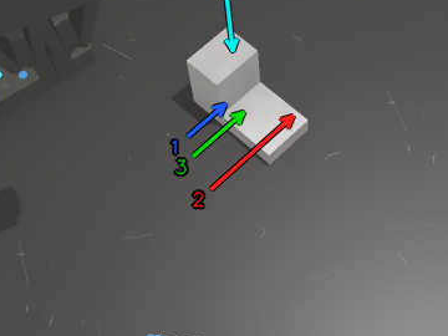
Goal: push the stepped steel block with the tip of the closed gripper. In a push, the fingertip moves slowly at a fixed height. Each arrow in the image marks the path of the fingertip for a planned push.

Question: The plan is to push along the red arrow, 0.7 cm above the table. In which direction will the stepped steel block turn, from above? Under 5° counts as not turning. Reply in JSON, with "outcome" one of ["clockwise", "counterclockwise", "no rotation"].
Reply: {"outcome": "counterclockwise"}
